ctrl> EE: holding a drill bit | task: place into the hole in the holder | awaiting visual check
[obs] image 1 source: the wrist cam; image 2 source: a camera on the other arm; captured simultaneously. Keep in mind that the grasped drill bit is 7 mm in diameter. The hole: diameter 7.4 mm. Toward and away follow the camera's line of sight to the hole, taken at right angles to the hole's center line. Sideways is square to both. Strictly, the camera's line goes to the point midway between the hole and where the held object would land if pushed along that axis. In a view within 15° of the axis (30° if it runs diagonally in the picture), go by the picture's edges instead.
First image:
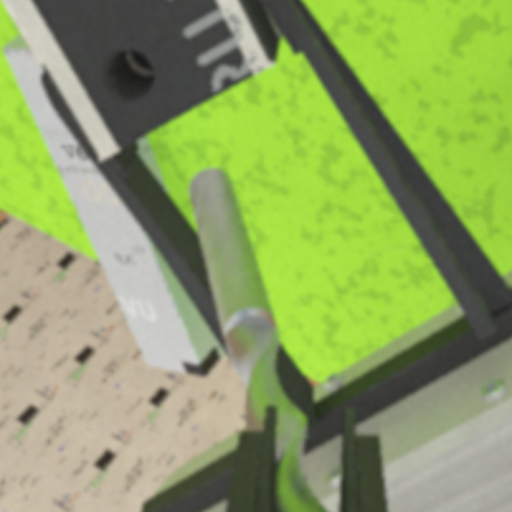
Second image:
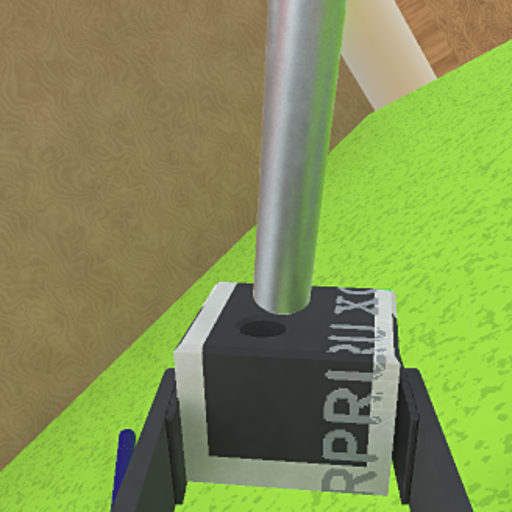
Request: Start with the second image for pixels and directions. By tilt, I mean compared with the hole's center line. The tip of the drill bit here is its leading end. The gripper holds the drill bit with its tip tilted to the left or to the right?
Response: The tip is tilted to the left.
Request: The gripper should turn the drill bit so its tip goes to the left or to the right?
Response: So the tip goes to the right.
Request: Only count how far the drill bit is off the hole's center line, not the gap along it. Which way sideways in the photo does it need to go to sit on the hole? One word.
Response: left
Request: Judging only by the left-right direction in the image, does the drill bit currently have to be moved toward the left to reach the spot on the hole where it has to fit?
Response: Yes
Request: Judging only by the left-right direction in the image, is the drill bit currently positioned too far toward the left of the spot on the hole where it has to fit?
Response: No
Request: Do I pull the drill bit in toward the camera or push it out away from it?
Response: Push it out away from the camera, 19.1 mm.
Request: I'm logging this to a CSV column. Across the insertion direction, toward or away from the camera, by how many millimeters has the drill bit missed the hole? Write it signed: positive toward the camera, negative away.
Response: 19.1
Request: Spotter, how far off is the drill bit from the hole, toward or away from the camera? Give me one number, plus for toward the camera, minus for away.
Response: +19.1 mm
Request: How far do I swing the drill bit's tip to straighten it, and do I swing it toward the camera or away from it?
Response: 15°, toward the camera
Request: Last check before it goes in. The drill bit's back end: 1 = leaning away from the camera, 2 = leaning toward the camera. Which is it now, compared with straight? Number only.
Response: 2
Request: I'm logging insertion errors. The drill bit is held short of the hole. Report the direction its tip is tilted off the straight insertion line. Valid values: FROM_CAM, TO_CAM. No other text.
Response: FROM_CAM
